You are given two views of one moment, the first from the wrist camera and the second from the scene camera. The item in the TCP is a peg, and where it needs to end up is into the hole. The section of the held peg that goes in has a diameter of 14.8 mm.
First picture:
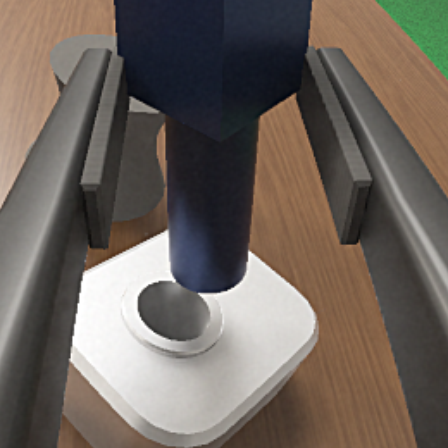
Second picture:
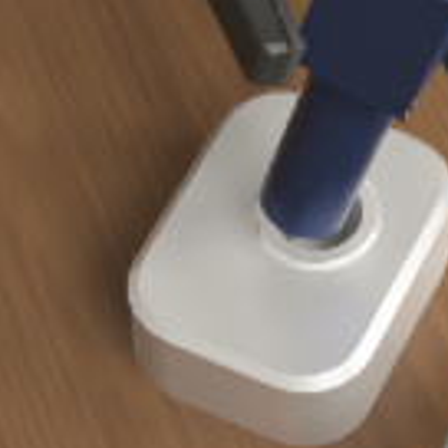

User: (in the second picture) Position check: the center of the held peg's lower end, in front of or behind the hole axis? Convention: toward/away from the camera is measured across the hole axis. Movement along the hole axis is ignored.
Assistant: in front

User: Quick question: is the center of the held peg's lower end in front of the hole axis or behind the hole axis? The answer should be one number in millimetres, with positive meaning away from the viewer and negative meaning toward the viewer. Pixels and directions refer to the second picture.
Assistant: -5.0

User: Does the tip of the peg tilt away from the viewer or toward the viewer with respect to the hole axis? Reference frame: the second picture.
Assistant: toward

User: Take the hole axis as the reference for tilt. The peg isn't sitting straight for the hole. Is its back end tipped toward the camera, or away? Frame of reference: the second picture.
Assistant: Away
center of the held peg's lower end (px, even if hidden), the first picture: (208, 271)
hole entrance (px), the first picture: (174, 309)
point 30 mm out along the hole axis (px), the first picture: (224, 198)
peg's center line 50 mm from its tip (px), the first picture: (213, 29)
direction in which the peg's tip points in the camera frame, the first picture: [0.00, 0.86, 0.51]
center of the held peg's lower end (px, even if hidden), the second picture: (299, 210)
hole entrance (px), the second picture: (317, 212)
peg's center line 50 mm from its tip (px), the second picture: (390, 8)
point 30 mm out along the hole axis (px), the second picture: (317, 108)
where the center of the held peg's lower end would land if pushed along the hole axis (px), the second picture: (300, 238)
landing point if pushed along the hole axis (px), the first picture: (194, 298)
